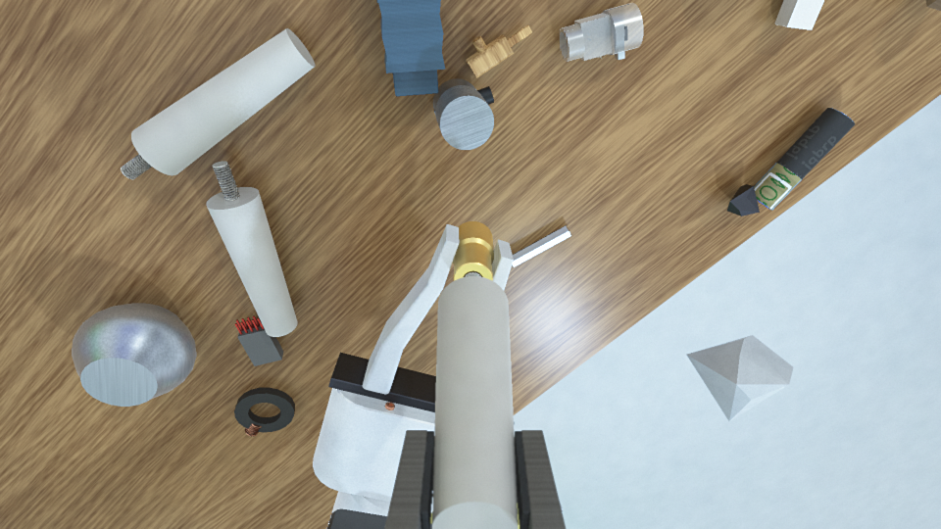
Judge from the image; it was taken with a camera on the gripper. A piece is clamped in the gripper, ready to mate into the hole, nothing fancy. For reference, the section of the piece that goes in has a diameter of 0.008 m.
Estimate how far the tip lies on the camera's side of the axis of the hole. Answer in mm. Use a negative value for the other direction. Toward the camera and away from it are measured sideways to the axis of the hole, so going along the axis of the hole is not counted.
10.3

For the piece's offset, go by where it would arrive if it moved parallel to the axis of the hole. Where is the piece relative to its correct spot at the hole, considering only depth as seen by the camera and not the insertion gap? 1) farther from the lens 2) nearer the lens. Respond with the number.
2
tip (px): (472, 280)
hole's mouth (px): (473, 280)
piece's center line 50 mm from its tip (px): (473, 360)
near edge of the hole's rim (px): (472, 271)
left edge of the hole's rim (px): (462, 280)
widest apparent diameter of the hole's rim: 21 px
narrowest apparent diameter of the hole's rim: 18 px
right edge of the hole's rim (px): (483, 280)
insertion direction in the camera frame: [0.00, -0.49, 0.87]
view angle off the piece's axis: 31°
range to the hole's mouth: 22.7 cm
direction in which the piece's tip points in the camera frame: [0.00, -0.49, 0.87]
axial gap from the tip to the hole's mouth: 17.3 mm
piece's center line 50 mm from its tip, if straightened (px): (473, 360)
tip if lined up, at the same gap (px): (473, 301)
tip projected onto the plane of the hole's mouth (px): (472, 259)
